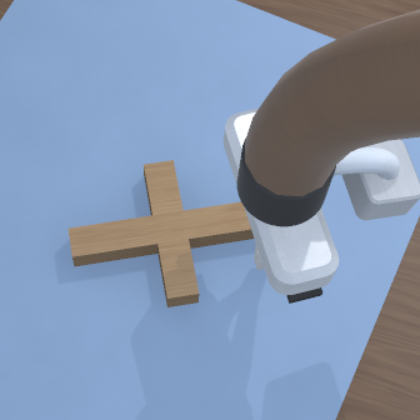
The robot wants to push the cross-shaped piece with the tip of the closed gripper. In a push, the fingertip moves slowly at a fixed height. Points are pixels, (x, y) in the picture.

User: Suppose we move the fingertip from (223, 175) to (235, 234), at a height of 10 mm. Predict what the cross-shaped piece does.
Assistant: It slides, and turns clockwise by about 20° (seen from above).
